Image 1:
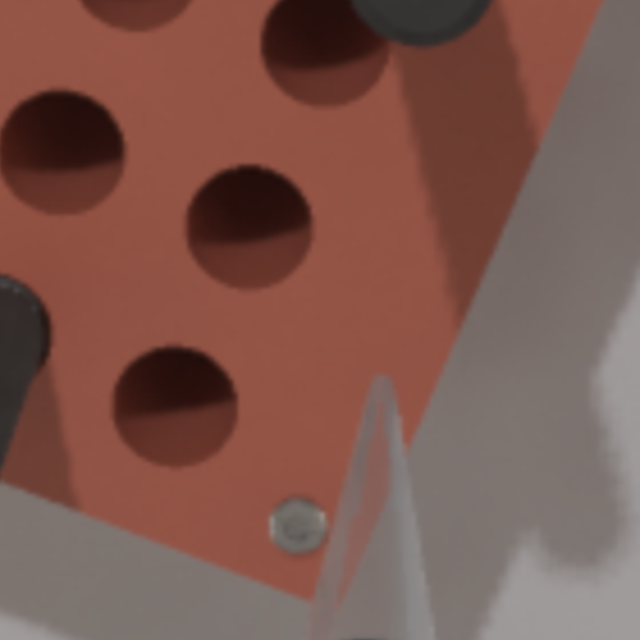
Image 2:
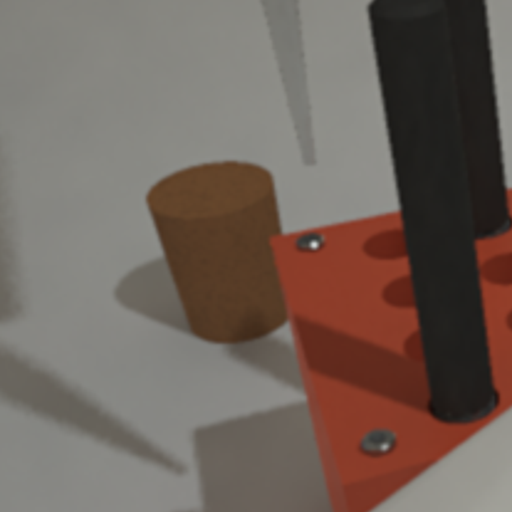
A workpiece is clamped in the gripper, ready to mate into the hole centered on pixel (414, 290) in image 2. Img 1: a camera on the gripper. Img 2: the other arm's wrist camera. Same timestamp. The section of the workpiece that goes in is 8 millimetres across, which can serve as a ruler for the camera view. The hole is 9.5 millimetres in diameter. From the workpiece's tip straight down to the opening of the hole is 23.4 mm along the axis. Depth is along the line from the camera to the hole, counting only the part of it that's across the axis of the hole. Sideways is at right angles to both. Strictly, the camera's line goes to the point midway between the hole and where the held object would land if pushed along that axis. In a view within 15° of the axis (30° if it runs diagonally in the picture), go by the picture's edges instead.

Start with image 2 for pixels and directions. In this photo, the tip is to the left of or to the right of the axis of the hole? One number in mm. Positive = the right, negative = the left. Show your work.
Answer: Tip at (310, 163), hole at (414, 290)
Gap along the axis ≈ 23.4 mm
Pushed straight in, it lands at (338, 302)
Its miss has a component of 76.8 px to the left
Scale that way ≈ 7.02 px/mm
Offset = 76.8 / 7.02 = 10.9 mm
So: -10.9
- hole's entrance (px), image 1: (249, 227)
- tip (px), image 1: (381, 386)
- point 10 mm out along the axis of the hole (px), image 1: (245, 260)
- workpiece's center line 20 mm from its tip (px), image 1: (377, 486)
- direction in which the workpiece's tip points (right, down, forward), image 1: [0.03, -0.25, 0.97]
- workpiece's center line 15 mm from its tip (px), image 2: (291, 61)
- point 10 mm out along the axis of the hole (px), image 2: (404, 234)
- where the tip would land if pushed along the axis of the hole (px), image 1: (378, 299)
